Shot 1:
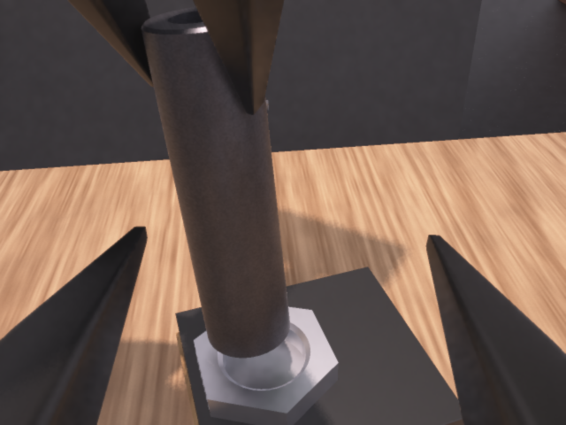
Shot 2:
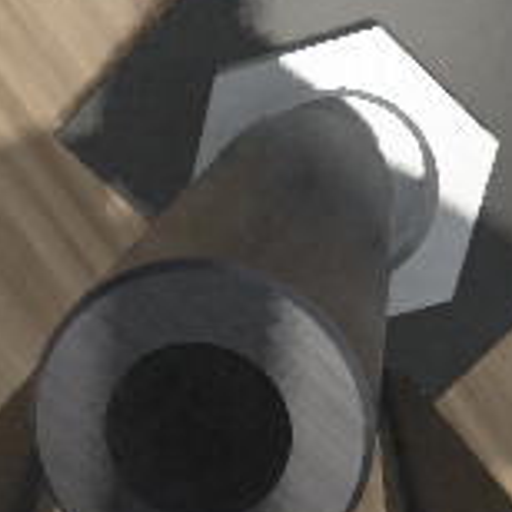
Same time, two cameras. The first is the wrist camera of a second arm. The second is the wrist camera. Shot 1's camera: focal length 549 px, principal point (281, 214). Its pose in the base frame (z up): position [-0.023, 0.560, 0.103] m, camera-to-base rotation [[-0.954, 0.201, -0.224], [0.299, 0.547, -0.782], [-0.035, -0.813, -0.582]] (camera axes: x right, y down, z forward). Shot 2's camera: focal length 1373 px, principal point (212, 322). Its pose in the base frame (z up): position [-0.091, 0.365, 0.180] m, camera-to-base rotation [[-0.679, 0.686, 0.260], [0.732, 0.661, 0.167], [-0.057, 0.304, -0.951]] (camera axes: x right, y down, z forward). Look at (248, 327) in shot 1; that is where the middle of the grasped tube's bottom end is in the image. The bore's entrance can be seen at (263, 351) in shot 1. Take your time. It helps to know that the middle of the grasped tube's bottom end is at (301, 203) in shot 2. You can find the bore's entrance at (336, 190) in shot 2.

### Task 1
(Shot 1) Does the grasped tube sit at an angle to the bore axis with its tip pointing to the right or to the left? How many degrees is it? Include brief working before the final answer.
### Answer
Tip at (248, 327)
50 mm back along its center line: (232, 225)
If it were straight, that would be at (239, 231)
The difference has a component of 6.5 px to the left
At about 2.76 px/mm, that's 6.5 / 2.76 = 2.4 mm
Its back end leans asin(2.4 / 50) = 3° that way, so its tip points to the right
So: Right, 3 degrees
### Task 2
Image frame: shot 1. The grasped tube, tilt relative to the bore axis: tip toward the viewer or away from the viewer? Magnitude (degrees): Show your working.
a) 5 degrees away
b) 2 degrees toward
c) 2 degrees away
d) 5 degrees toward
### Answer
If it were straight, the grasped tube would be seen about 43° from end-on
It's seen about 48° from end-on
Its back end leans 48 - 43 = 5° away from the viewer, so its tip points toward the viewer
So: d
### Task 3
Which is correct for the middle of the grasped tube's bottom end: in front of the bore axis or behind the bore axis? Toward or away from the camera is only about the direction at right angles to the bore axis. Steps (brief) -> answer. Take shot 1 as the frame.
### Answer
Shot 1: tip at (248, 327), bore at (263, 351)
Shot 2: tip at (301, 203), bore at (336, 190)
Let g be the gap along the axis, d the offset away from shot 1's camera, and s the offset to the right in shot 1
s ≈ -5.4 mm
In shot 1 it looks 10.2 mm out along the axis: 0.65 g + 0.76 d + 0.01 s = 10.2
In shot 2 it looks 1.5 mm out along the axis: 0.21 g - 0.87 d - 0.44 s = 1.5
Solving: g = 11.4 mm, d = 3.8 mm
So: Behind
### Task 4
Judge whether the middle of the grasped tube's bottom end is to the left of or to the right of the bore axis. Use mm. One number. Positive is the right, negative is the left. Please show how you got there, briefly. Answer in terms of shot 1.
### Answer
Tip at (248, 327), bore at (263, 351)
Gap along the axis ≈ 11.3 mm
Pushed straight in, it lands at (250, 345)
Its miss has a component of 12.7 px to the left
Scale that way ≈ 2.37 px/mm
Offset = 12.7 / 2.37 = 5.4 mm
So: -5.4
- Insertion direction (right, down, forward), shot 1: [0.03, 0.81, 0.58]
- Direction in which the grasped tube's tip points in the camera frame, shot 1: [0.09, 0.85, 0.51]
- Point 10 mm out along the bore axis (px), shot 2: (337, 201)
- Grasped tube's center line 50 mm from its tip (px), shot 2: (274, 264)
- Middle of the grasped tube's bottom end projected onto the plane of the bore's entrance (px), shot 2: (301, 190)
